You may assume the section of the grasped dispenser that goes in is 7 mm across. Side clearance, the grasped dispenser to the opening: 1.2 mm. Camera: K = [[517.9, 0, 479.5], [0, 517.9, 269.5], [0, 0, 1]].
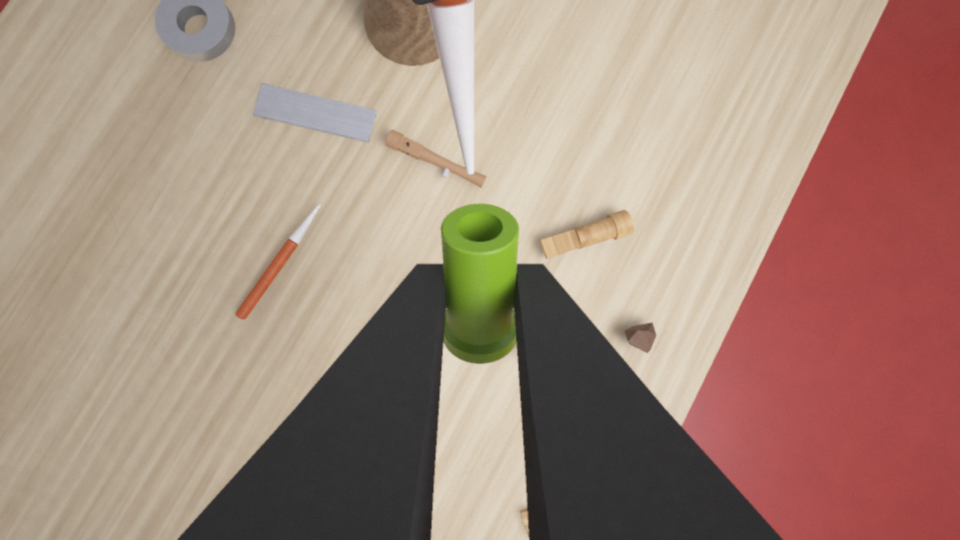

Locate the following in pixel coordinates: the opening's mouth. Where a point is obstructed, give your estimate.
(480, 226)
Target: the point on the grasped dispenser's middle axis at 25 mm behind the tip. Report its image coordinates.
(453, 26)
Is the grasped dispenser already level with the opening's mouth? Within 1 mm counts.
no
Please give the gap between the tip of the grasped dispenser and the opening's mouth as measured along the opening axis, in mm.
14 mm
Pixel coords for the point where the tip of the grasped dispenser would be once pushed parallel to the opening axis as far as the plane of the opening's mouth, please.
(471, 231)
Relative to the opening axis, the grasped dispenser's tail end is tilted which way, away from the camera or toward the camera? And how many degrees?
away, 5 deg
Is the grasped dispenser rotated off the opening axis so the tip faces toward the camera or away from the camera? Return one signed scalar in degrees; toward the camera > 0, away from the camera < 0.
5
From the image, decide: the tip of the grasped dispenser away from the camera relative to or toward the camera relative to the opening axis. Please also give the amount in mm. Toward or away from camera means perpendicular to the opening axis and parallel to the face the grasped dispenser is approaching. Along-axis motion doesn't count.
toward, 2 mm
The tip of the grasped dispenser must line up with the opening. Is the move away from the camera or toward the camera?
away
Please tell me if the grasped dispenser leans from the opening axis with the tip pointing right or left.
right
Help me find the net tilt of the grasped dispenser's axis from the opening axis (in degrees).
7 deg
